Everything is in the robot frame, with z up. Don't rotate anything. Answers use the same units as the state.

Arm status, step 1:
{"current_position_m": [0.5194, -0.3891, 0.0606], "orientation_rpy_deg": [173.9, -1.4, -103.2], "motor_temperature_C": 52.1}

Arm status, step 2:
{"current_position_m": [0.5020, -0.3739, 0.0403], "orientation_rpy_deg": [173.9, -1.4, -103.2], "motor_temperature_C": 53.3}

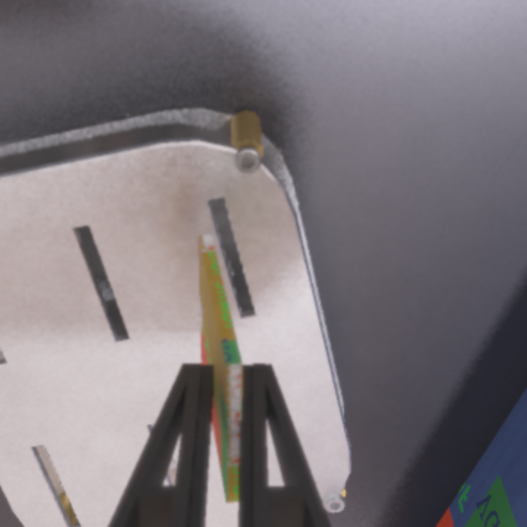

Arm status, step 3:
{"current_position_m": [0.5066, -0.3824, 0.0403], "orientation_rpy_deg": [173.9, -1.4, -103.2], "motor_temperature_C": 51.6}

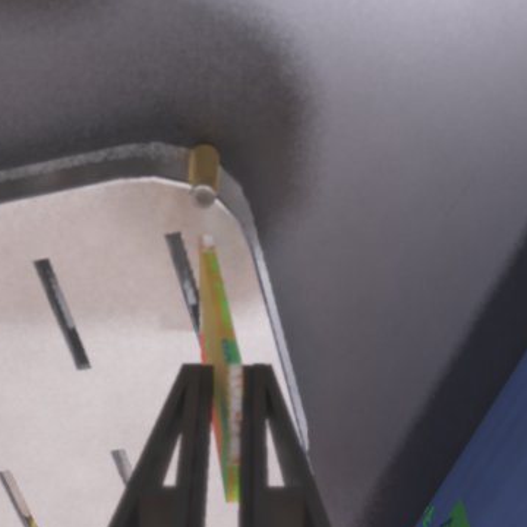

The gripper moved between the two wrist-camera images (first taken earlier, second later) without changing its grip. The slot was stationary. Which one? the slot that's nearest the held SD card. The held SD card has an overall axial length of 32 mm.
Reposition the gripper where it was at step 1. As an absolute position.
[0.5194, -0.3891, 0.0606]
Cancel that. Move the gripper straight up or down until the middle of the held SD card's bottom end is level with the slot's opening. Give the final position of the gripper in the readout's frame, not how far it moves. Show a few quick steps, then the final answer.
Now at [0.5066, -0.3824, 0.0403]
Move by [0.0000, 0.0000, -0.0066]
x: 0.5066 + 0.0000 = 0.5066
y: -0.3824 + 0.0000 = -0.3824
z: 0.0403 - 0.0066 = 0.0337
Answer: [0.5066, -0.3824, 0.0337]
